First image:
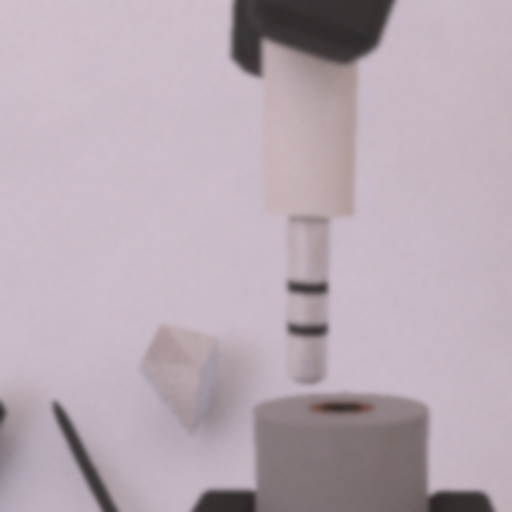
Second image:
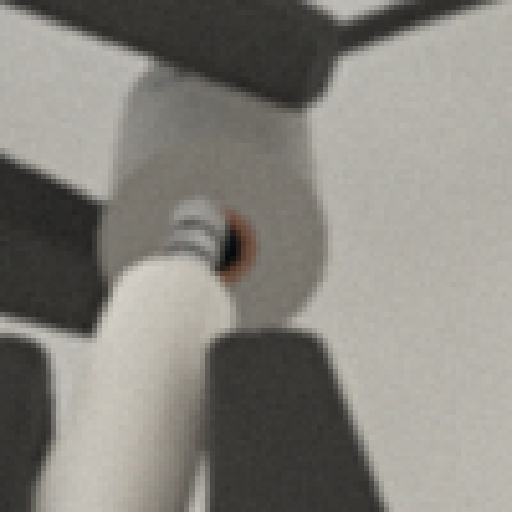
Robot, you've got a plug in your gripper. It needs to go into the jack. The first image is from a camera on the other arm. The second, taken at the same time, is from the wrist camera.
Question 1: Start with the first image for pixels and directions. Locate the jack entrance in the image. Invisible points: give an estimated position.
[341, 407]
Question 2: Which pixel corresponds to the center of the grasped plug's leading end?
[306, 380]
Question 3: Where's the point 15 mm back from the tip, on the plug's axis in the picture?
[309, 200]
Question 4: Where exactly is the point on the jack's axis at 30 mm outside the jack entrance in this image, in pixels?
[337, 44]
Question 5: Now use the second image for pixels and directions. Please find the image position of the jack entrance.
[214, 247]
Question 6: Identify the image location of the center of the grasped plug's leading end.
[200, 219]
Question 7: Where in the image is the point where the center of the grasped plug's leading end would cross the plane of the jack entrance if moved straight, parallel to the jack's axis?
[201, 203]
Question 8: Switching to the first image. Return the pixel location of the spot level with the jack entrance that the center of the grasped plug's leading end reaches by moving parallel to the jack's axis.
[307, 411]
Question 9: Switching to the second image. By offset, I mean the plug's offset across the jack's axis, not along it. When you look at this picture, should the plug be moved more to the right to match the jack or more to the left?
right
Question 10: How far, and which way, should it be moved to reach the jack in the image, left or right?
1.0 mm right
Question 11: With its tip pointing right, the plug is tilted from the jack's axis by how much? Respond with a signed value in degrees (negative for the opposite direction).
6
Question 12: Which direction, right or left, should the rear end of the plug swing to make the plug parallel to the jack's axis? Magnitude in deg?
6° right
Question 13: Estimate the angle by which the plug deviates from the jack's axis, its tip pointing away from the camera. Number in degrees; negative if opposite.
-1
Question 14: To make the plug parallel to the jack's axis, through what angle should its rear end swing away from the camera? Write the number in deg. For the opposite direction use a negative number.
-1
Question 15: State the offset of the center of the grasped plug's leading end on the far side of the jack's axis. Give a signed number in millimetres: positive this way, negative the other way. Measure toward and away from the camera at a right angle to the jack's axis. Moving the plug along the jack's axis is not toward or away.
-3.2
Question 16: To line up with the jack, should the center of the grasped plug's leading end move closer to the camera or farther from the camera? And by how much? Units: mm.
3.2 mm farther
